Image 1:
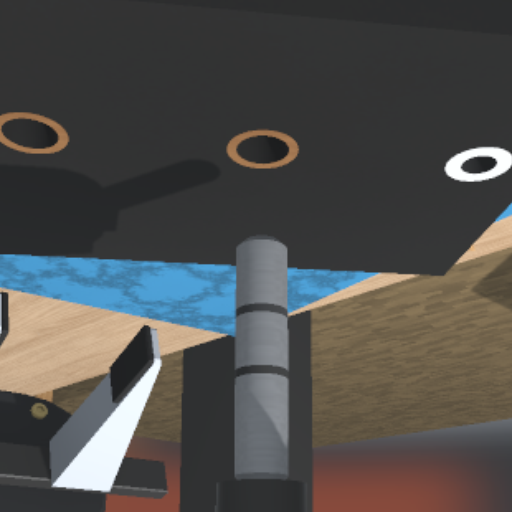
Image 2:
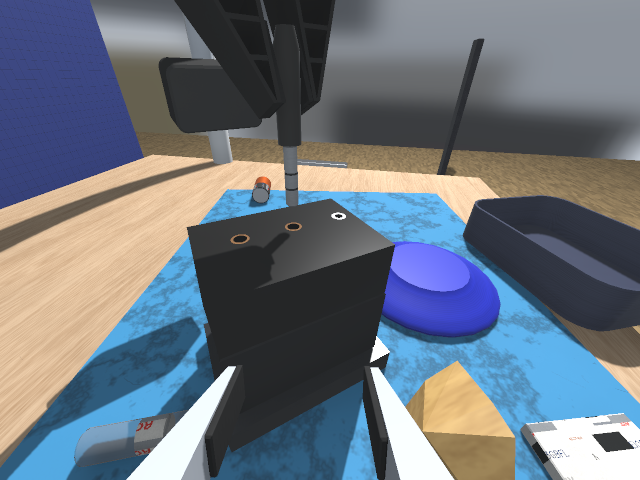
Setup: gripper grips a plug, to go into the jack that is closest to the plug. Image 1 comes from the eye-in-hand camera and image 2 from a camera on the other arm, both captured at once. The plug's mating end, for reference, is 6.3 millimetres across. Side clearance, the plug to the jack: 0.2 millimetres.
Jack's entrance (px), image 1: (262, 149)
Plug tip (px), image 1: (261, 243)
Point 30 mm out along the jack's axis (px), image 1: (262, 378)
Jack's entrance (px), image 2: (293, 226)
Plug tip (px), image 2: (292, 205)
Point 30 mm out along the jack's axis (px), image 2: (291, 171)
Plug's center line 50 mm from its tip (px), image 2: (287, 92)
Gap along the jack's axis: 13 mm
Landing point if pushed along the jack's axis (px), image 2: (293, 226)
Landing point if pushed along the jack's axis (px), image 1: (261, 150)
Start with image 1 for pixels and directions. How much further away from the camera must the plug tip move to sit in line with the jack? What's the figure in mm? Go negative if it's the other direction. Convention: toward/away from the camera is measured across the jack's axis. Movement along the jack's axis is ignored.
0
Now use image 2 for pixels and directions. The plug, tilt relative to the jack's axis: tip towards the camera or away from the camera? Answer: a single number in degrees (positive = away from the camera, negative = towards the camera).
-0.2
